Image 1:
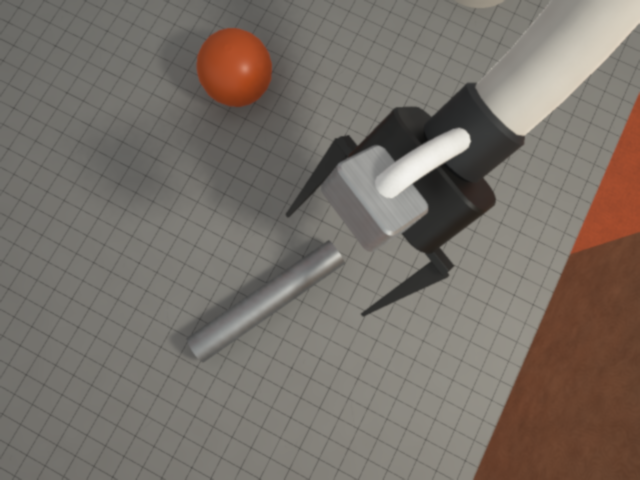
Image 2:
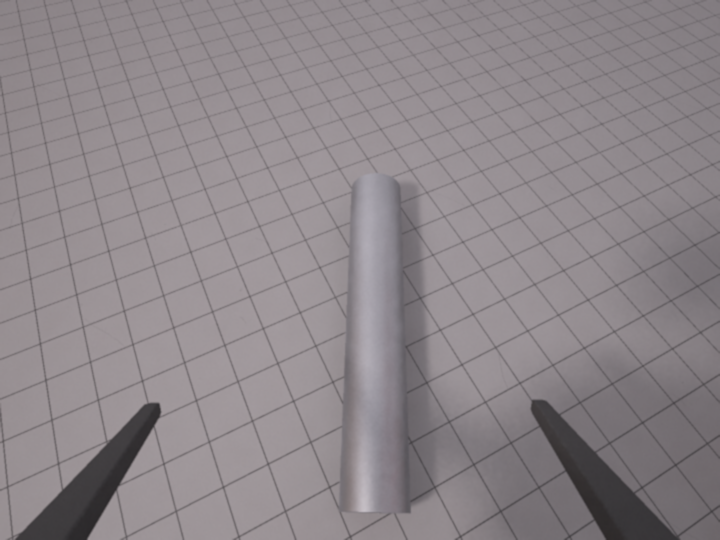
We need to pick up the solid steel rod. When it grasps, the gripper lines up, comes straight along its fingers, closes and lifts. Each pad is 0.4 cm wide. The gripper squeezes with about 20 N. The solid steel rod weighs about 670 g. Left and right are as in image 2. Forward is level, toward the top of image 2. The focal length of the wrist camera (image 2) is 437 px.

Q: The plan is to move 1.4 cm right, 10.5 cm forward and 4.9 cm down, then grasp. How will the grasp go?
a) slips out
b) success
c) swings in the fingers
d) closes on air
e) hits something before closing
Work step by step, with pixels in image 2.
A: Open fingertips: (280, 200) and (478, 201)
Their height above the table: 3.6 cm
Way in: clear.
Between the pads: nothing. They close 1.1 cm to the side of it.
Answer: d

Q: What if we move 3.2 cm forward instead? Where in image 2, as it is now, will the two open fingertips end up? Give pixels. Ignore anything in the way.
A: (186, 292) and (509, 292)

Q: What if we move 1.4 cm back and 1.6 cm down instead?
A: (170, 474) and (520, 470)
